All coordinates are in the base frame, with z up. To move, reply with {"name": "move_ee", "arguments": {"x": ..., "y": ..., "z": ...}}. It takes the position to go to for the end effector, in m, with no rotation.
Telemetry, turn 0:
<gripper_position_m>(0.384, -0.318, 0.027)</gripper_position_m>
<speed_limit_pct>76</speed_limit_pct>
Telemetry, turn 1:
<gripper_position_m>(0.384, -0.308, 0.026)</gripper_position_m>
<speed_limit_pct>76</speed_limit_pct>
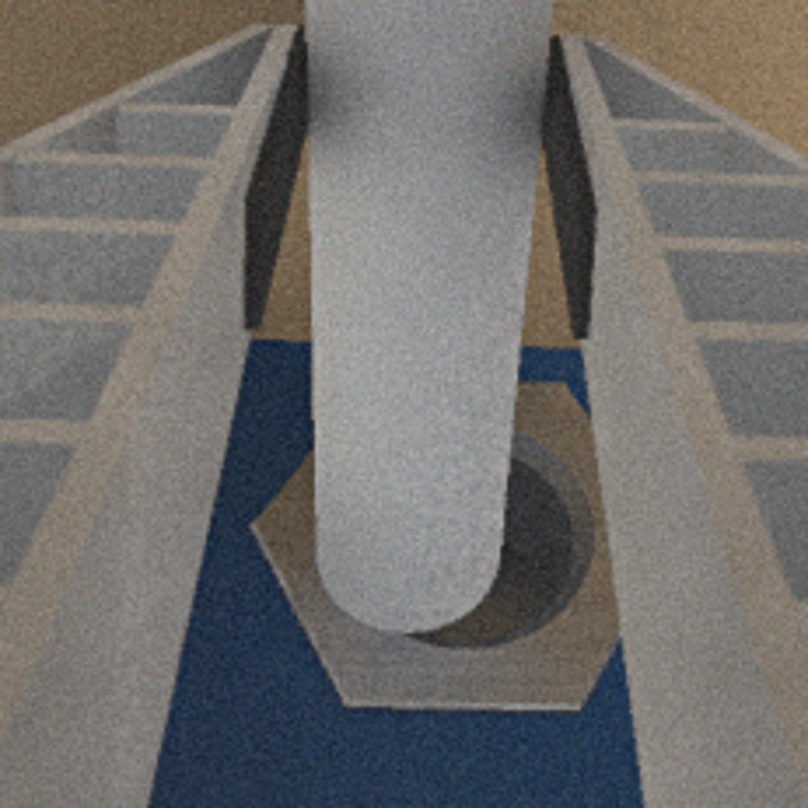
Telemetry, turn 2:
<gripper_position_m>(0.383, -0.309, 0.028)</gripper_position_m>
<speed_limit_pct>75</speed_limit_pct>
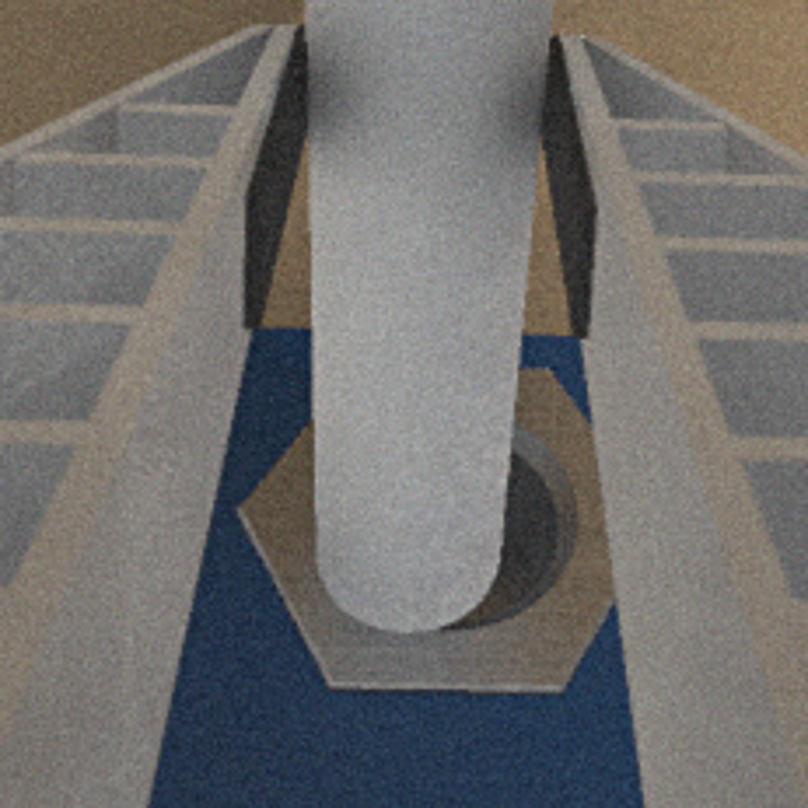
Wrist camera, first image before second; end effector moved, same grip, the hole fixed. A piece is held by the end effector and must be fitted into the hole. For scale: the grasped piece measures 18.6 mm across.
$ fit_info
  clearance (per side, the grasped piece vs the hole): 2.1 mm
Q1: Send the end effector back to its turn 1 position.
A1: {"name": "move_ee", "arguments": {"x": 0.384, "y": -0.308, "z": 0.026}}
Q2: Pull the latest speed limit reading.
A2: 75%
